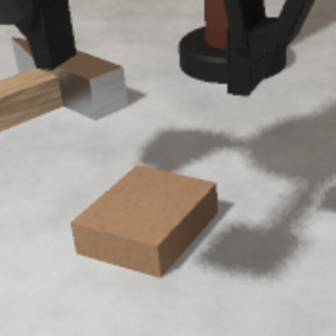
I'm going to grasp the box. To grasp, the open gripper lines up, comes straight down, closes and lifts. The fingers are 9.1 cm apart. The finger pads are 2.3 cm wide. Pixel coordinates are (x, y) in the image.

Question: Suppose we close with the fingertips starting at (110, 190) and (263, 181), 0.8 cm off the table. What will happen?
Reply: It slips out as the fingers close.
